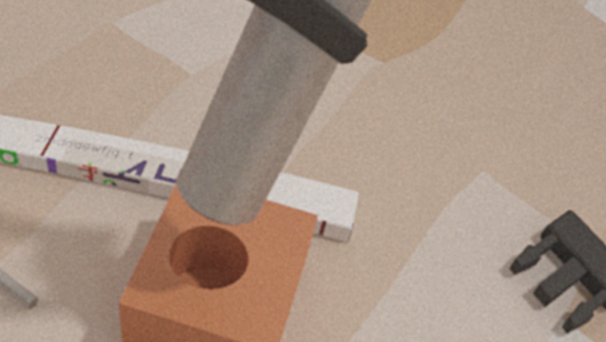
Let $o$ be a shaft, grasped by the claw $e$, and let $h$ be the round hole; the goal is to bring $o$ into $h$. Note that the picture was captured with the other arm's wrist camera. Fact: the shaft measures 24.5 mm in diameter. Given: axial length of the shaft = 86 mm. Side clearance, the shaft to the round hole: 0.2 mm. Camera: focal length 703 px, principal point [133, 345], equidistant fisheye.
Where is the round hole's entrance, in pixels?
[209, 256]

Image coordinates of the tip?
[214, 201]

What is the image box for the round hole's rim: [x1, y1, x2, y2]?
[169, 225, 248, 289]

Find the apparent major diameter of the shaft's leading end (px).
73 px

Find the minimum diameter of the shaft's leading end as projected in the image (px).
36 px

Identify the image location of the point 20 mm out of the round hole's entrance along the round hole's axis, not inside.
[213, 215]

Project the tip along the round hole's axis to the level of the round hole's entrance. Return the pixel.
[209, 261]

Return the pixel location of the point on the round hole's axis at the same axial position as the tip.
[214, 196]

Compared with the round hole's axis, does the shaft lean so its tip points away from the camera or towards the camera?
towards

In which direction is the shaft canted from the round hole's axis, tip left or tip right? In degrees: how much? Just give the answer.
left, 18 deg

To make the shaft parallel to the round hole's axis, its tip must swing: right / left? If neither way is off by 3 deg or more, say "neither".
right
